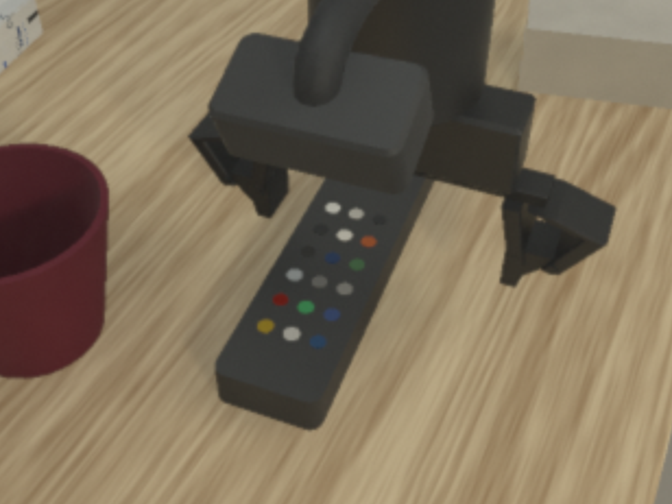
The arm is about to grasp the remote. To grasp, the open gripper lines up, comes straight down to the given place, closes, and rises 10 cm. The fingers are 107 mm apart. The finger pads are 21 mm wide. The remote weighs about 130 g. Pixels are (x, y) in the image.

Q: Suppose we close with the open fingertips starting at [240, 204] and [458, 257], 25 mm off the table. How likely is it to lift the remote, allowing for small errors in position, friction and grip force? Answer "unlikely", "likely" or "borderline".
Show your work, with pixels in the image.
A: Way in: clear.
Between the pads: nothing. They close 6 mm short of it.
Answer: unlikely
